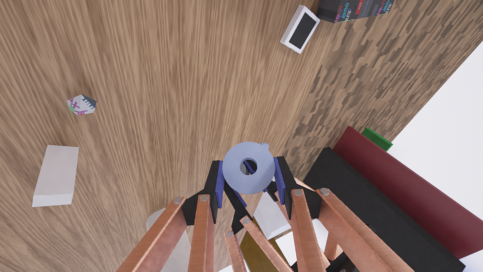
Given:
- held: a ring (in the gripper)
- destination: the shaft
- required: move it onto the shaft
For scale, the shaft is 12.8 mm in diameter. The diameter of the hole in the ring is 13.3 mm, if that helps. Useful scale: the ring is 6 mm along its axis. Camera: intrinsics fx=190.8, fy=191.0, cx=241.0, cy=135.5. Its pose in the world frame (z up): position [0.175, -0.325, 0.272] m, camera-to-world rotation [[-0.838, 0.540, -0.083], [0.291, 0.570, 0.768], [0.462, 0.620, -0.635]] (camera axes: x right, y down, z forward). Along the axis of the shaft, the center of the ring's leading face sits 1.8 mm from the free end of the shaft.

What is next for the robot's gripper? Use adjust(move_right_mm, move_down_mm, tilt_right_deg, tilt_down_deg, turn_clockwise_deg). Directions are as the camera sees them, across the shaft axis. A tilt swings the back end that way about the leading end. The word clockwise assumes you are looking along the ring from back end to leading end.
adjust(-8.3, 1.0, 2, 3, 0)
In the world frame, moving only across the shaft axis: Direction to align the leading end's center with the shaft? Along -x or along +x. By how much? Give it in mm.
8 mm +x
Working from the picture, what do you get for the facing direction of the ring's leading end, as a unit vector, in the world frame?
[0.09, 0.94, -0.32]
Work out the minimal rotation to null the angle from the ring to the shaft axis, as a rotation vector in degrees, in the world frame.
[-3, 0, 0]
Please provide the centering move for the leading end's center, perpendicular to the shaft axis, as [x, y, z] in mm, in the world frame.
[7.5, -2.0, -3.1]
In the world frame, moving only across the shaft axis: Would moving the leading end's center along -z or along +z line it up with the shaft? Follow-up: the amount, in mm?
3 mm -z
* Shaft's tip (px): (237, 169)
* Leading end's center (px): (248, 168)
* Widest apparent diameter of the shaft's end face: 17 px
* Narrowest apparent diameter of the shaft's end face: 16 px
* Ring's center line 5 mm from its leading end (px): (248, 166)
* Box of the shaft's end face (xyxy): [229, 161, 246, 178]
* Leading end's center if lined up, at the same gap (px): (237, 169)
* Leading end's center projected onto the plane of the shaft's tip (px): (248, 168)
